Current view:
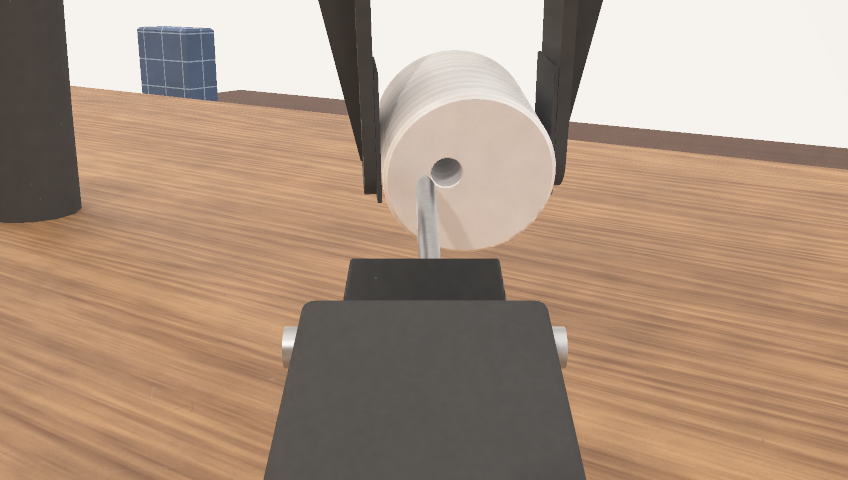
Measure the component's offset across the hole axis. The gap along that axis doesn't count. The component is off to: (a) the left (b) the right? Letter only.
a
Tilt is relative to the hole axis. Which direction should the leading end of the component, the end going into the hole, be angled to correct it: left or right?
left
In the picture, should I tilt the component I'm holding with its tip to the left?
Yes
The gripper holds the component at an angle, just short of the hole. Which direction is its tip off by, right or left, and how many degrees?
Right, 4 degrees
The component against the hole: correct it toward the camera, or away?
away
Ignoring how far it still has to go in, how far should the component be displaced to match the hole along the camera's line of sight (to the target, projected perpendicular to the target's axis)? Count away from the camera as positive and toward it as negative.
+2.0 mm
